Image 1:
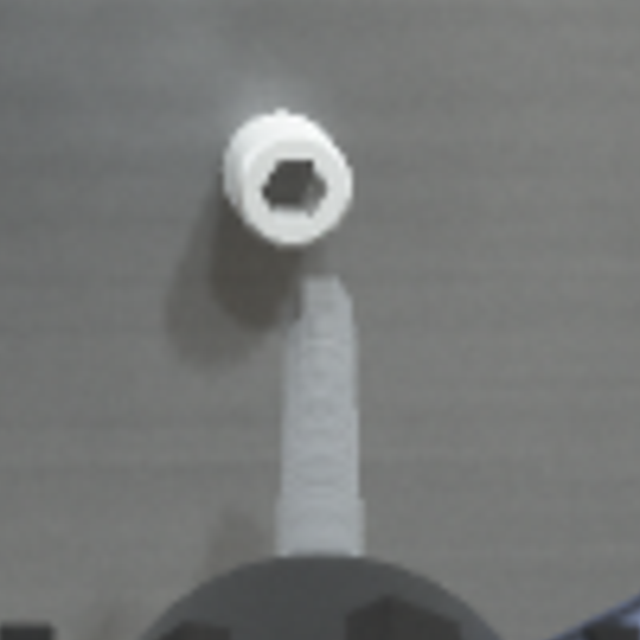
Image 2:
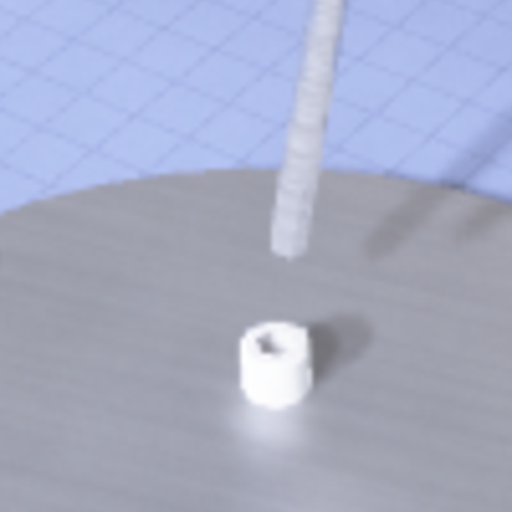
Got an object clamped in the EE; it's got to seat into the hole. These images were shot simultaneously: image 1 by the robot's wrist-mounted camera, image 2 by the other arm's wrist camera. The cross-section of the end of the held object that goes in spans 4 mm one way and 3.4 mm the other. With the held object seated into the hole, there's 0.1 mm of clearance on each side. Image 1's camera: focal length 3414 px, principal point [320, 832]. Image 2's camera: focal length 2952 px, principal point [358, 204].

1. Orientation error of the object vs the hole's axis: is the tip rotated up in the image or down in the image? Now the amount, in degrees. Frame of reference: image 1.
0°
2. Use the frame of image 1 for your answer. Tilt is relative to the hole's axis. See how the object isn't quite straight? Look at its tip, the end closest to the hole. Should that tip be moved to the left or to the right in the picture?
Left
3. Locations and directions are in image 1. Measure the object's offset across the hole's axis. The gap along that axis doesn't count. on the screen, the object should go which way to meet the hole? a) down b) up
b
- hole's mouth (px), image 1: [294, 190]
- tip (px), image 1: [319, 304]
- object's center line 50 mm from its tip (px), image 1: [319, 568]
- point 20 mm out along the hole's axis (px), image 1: [352, 267]
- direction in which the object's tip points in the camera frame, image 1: [0.00, -0.39, 0.92]
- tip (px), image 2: [287, 246]
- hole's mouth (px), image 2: [275, 342]
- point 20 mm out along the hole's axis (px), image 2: [266, 196]
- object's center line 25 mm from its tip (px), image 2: [317, 67]
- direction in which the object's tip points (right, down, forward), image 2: [-0.13, 0.73, 0.68]
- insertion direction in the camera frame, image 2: [0.03, 0.77, 0.63]
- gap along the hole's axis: 9 mm
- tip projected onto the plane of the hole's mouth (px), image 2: [291, 314]
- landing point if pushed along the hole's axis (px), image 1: [294, 266]
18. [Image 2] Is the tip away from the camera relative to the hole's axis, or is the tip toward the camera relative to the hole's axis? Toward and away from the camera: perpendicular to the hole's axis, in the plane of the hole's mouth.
away
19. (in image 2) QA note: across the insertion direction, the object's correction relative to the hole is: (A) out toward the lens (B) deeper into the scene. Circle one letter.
A
